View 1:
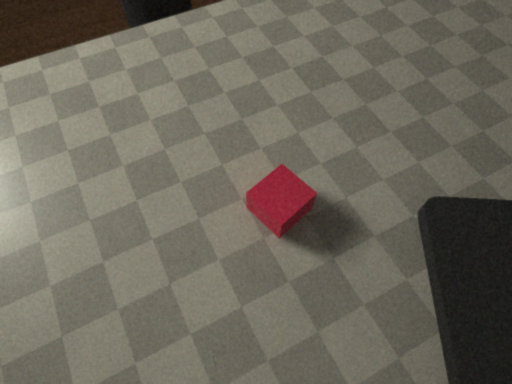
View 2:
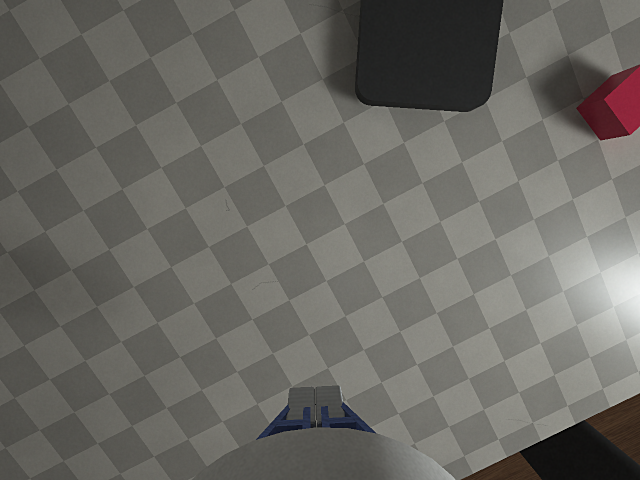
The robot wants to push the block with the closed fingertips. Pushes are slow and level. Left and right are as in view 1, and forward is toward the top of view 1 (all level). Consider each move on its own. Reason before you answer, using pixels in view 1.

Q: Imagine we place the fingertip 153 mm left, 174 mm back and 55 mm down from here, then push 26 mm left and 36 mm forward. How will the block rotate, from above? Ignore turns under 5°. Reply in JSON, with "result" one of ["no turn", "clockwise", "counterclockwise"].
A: Center of mass: (280, 200)
Path: (320, 281) to (263, 213)
Looking along the push, its line passes 11 mm left of the center of mass.
Pushing on the left turns it clockwise.
Answer: {"result": "clockwise"}

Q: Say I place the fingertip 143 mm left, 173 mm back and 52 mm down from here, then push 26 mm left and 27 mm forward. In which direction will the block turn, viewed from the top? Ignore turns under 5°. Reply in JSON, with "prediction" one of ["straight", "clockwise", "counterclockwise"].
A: Center of mass: (280, 200)
Path: (341, 276) to (282, 222)
Looking along the push, its line passes 9 mm left of the center of mass.
Pushing on the left turns it clockwise.
Answer: {"prediction": "clockwise"}

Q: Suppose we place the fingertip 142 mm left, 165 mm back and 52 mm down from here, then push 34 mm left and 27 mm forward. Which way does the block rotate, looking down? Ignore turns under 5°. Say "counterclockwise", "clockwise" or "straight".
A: Center of mass: (280, 200)
Path: (342, 259) to (270, 208)
Looking along the push, its line passes 7 mm left of the center of mass.
Pushing on the left turns it clockwise.
Answer: clockwise

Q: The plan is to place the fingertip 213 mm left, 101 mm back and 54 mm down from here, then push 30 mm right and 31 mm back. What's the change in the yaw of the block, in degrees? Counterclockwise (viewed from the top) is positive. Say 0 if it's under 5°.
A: Center of mass: (280, 200)
Path: (202, 153) to (254, 201)
Looking along the push, its line passes 10 mm right of the center of mass.
Pushing on the right turns it counterclockwise.
Answer: 18

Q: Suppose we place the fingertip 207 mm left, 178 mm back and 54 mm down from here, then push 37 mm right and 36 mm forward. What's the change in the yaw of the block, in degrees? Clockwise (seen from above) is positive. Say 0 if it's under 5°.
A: Center of mass: (280, 200)
Path: (203, 288) to (281, 218)
Looking along the push, its line passes 7 mm right of the center of mass.
Pushing on the right turns it counterclockwise.
Answer: -44

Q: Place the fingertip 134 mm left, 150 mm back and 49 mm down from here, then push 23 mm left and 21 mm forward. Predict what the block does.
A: Center of mass: (280, 200)
Path: (355, 228) to (304, 191)
Looking along the push, its line passes 11 mm right of the center of mass.
Pushing on the right turns it counterclockwise.
Answer: It slides, and turns counterclockwise by about 35° (seen from above).
